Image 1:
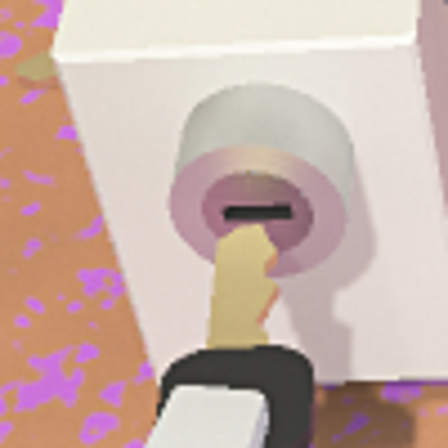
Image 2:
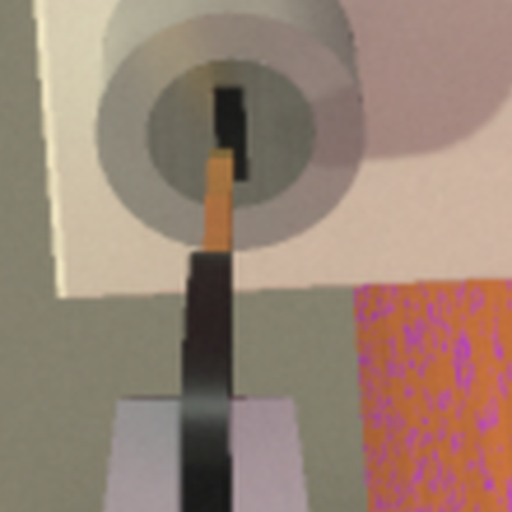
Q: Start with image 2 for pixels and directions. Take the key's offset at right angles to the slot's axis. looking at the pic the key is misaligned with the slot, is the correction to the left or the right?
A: to the right

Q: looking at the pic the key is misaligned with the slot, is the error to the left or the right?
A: to the left

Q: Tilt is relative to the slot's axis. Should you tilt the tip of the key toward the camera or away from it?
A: toward

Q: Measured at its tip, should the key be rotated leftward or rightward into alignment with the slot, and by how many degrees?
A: Leftward, 2°

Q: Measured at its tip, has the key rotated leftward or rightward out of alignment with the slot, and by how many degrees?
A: Rightward, 2°

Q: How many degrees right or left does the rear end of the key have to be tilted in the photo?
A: 2° right.
